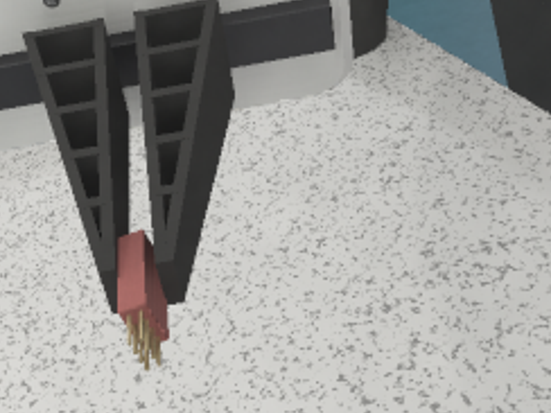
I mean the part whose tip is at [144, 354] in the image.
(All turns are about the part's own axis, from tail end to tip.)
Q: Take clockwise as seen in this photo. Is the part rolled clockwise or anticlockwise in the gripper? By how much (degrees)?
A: anticlockwise, 14°
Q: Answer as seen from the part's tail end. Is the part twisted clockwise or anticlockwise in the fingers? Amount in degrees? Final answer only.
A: clockwise, 14°
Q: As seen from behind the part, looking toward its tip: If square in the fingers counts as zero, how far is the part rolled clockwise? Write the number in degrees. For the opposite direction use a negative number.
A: +14
